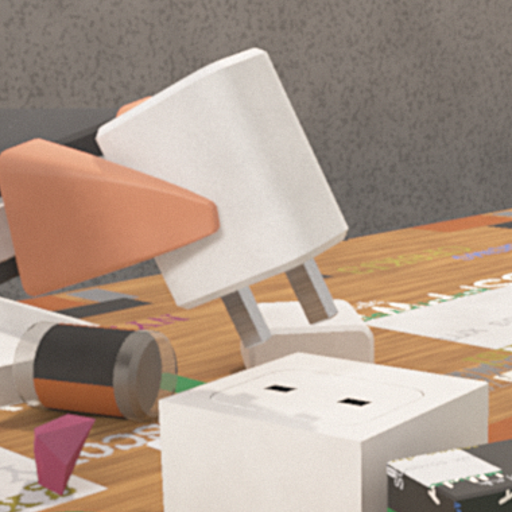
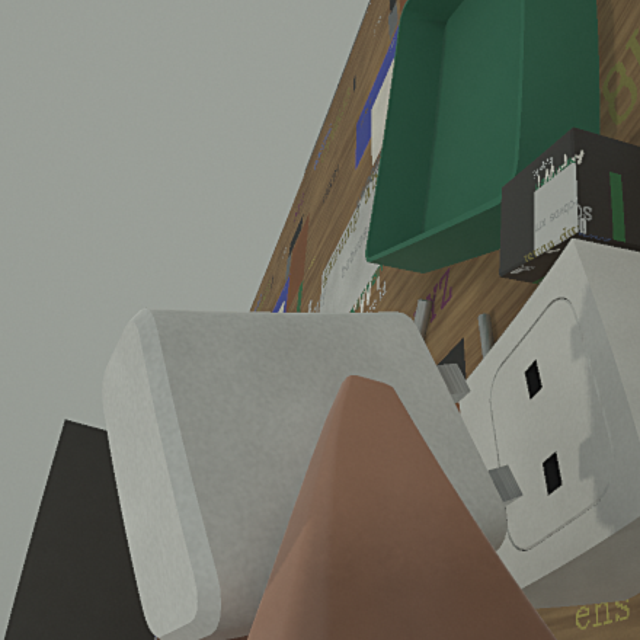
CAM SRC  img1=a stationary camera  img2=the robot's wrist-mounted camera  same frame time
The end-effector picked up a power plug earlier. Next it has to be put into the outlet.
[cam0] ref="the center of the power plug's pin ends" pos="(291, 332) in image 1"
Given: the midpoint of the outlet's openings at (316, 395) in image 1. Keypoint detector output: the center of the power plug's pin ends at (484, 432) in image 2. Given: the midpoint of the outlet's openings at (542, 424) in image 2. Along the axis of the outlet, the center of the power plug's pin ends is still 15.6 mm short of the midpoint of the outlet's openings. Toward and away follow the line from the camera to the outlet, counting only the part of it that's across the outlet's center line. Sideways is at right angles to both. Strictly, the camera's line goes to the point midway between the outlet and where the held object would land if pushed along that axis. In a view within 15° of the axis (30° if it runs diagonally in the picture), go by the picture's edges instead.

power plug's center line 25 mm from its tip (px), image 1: (246, 237)
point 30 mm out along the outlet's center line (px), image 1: (314, 272)
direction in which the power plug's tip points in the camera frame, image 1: [0.43, 0.89, 0.13]
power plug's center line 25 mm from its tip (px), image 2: (375, 453)
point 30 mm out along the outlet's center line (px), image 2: (402, 409)
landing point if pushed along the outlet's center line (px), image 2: (555, 437)
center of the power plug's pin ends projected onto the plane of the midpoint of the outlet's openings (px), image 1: (292, 395)
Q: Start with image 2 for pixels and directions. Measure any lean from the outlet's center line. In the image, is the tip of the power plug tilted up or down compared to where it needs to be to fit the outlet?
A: up
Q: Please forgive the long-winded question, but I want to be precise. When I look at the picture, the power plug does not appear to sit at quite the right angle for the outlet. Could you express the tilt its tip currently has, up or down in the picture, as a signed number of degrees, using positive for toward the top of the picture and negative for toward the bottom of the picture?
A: +12°
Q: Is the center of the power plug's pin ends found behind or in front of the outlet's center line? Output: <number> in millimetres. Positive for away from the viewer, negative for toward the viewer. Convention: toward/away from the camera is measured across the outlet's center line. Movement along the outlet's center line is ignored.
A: -5
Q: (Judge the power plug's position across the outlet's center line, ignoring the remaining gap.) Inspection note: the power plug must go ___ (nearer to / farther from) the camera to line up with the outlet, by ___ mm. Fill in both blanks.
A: Farther from, 5 mm
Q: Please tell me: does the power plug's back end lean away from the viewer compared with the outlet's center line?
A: no
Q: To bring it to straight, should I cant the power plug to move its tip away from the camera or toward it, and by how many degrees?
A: Tip toward the camera, 21°
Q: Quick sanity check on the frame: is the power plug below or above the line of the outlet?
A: Below
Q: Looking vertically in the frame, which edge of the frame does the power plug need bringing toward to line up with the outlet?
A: The top edge
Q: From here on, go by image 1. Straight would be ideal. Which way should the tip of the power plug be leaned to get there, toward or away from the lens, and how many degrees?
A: Away from the lens, 5°
